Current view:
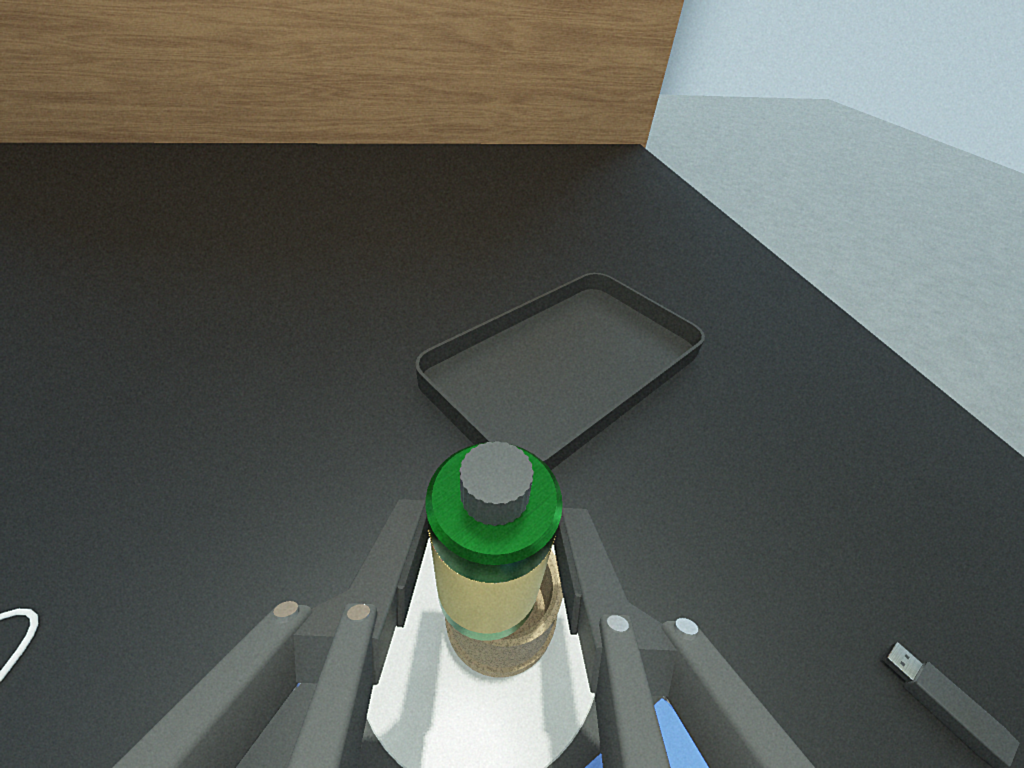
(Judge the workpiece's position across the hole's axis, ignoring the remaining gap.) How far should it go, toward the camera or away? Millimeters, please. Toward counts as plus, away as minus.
-7 mm

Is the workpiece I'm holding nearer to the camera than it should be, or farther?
It's nearer than it should be.

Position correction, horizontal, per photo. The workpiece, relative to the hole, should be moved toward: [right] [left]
Right

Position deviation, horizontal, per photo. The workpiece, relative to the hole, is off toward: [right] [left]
Left

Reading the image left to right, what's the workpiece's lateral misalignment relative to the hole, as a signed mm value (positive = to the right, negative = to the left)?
-7 mm
